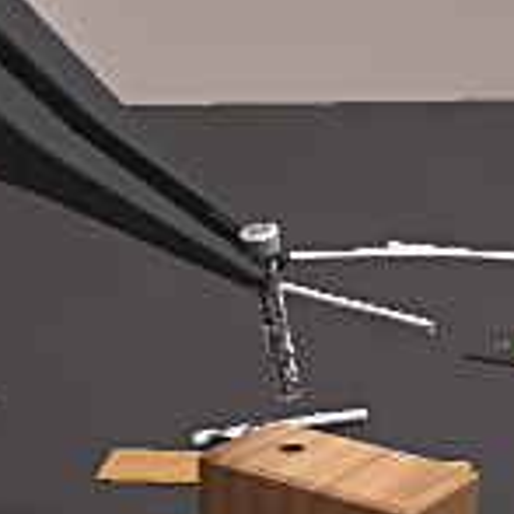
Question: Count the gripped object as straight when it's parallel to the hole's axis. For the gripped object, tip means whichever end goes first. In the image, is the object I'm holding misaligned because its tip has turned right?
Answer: Yes
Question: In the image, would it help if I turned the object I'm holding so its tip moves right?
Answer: No
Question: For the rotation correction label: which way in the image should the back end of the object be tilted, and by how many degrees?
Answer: Right, 10.1°
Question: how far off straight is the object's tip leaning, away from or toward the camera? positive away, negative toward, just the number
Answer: +8.4°
